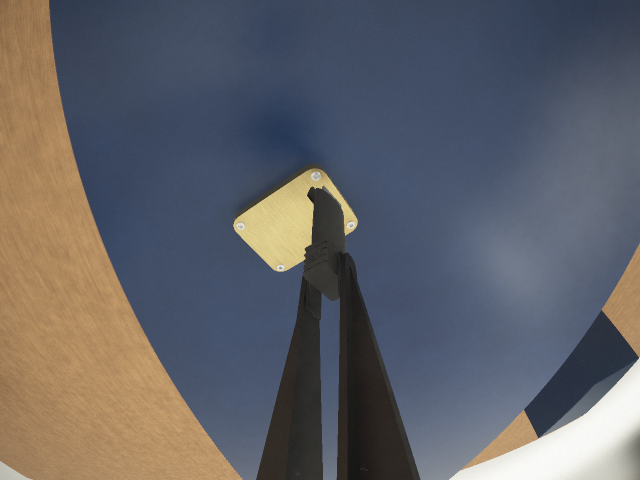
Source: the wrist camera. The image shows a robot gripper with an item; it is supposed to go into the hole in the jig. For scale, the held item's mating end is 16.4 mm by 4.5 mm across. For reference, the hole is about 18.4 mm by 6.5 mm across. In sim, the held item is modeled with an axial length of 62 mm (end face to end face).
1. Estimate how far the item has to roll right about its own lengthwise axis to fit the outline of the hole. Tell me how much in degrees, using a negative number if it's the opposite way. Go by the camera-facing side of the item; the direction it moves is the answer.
6

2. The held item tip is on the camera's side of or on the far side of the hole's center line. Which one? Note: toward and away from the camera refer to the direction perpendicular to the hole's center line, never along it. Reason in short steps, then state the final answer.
Leading end at (329, 197), hole at (316, 199)
Gap along the axis ≈ 18.5 mm
Pushed straight in, it lands at (324, 182)
Its miss has a component of 14.0 px towards the camera
Scale that way ≈ 1.48 px/mm
Offset = 14.0 / 1.48 = 9.5 mm
Final answer: camera's side

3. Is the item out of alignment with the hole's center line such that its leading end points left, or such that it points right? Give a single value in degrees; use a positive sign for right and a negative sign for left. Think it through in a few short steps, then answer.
Leading end at (329, 197)
50 mm back along its center line: (329, 262)
If it were straight, that would be at (348, 252)
The difference has a component of 21.5 px left
At about 2.36 px/mm, that's 21.5 / 2.36 = 9.1 mm
Its rear end leans asin(9.1 / 50) = 10° that way, so its leading end points right
Final answer: 10

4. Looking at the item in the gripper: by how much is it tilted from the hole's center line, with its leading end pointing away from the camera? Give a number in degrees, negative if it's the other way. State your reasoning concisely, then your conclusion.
If it were straight, the item would be seen about 29° from end-on
It's seen about 34° from end-on
Its rear end leans 34 - 29 = 5° away from the camera, so its leading end points towards the camera
Final answer: -5
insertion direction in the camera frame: [-0.16, -0.56, 0.81]
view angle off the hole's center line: 29 degrees
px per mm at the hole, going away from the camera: 1.4
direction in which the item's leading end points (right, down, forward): [0.00, -0.66, 0.75]
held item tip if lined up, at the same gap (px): (320, 215)
